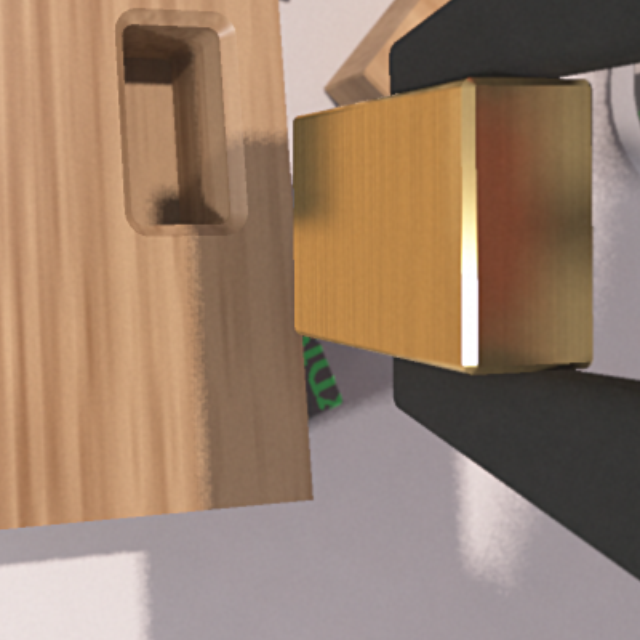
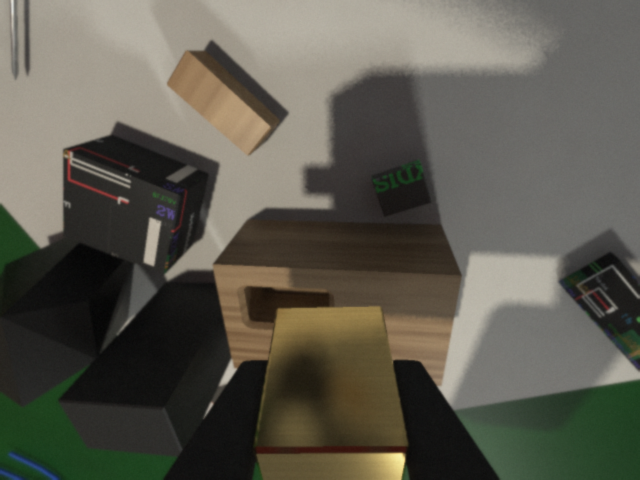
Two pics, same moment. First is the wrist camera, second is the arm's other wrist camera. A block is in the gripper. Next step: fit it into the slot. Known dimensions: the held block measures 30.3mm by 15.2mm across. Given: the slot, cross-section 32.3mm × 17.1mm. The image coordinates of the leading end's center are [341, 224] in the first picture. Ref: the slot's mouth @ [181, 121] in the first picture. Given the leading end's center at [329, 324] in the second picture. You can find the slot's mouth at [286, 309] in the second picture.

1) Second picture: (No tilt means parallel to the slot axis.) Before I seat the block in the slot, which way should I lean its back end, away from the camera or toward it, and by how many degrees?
Toward the camera, by 3.2 degrees.
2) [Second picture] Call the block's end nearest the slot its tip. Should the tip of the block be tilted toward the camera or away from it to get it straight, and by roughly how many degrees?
Away from the camera, 3.2°
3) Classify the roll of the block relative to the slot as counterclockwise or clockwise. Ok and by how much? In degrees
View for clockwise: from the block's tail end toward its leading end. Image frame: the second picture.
0.0°
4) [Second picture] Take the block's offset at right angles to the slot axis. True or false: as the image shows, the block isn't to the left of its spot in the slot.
True
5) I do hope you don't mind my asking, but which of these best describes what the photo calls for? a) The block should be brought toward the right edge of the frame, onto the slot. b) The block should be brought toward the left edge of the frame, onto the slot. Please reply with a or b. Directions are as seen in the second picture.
b
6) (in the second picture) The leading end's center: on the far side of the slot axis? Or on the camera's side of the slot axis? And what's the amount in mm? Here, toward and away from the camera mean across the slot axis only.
18 mm to the camera's side
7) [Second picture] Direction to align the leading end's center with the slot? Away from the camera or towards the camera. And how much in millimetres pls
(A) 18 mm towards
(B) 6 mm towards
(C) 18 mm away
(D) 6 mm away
C
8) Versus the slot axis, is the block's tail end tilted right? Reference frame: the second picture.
Yes
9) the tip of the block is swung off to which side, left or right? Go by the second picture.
left
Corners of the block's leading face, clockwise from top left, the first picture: [295, 122], [383, 122], [385, 324], [297, 328]
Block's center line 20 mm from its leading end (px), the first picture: [423, 225]
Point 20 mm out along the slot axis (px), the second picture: [272, 349]
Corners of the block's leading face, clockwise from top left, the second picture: [279, 308], [379, 306], [376, 338], [283, 340]
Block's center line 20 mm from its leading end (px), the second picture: [330, 384]
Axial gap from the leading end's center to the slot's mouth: 21 mm
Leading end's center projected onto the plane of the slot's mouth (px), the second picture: [336, 283]
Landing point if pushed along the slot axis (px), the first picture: [264, 240]
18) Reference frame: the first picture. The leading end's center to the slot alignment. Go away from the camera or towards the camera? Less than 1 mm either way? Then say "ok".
Towards
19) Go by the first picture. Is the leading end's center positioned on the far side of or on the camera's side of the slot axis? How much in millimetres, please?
7 mm to the far side
